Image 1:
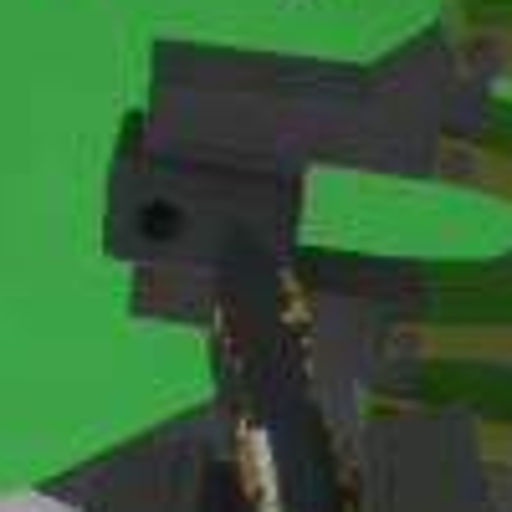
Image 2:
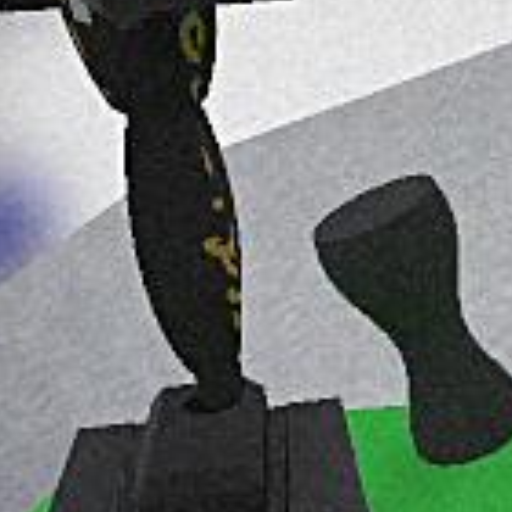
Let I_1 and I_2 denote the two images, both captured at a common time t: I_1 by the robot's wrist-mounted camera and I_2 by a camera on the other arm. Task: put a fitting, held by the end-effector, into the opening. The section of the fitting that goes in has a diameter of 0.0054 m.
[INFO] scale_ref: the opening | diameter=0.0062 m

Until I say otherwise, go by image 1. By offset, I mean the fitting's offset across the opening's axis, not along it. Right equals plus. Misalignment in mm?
9 mm
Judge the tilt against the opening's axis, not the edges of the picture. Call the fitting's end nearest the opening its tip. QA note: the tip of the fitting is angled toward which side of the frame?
Left
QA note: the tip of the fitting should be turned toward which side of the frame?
Right
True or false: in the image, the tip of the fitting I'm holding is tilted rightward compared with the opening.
False
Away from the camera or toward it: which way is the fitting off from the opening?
toward
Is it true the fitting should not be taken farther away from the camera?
No
